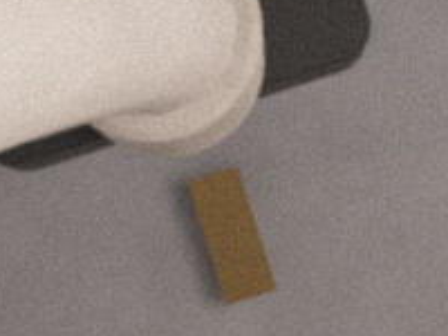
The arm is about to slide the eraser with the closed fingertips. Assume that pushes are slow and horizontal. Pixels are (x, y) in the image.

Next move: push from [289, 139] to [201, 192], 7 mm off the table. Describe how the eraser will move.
It slides, and turns counterclockwise by about 35° (seen from above).
